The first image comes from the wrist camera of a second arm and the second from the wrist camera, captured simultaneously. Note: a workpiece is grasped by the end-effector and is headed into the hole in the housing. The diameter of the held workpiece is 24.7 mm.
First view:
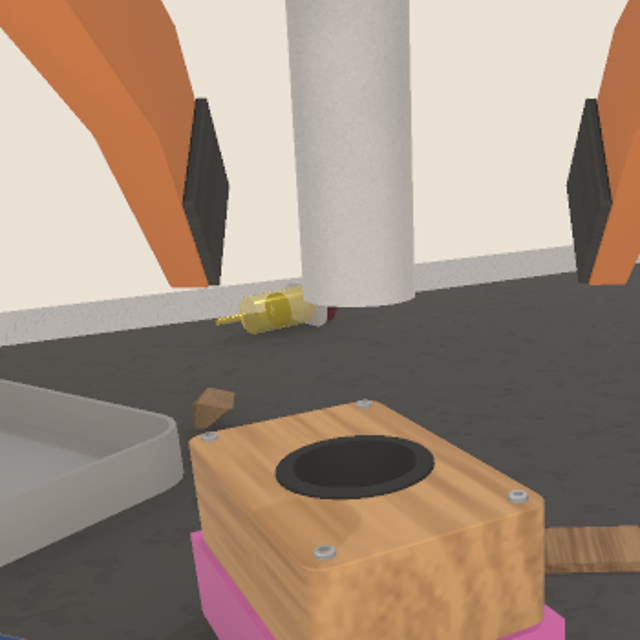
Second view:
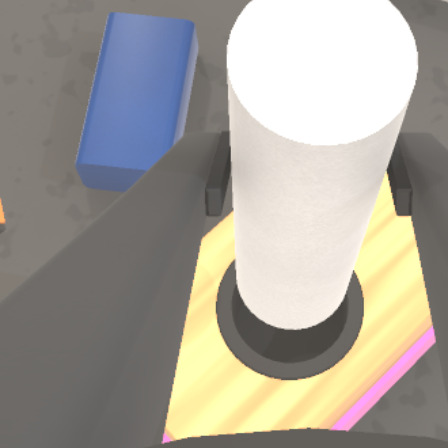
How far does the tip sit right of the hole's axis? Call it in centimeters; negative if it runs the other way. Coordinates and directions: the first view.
0.40
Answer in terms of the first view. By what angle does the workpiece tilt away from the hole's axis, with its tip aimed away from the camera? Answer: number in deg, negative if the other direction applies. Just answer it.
-1
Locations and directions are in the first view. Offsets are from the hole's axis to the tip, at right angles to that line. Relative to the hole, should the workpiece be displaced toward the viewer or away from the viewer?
Away from the viewer
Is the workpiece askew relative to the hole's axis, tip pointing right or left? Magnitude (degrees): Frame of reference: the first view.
2° left
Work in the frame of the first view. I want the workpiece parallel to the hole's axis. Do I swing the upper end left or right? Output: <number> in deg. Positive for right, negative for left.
-2
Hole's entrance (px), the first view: (355, 462)
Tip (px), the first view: (359, 296)
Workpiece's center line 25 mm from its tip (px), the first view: (354, 179)
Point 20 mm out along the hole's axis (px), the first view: (348, 382)
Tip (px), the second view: (292, 273)
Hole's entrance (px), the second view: (290, 304)
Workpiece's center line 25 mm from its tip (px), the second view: (297, 239)
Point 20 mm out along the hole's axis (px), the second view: (290, 281)
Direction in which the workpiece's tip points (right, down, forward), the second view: [-0.05, 0.40, 0.92]
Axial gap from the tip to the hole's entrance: 4.00 cm
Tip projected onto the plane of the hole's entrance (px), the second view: (291, 320)
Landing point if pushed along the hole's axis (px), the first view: (371, 462)
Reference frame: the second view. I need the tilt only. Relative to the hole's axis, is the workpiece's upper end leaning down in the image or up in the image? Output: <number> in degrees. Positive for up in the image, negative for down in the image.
-1
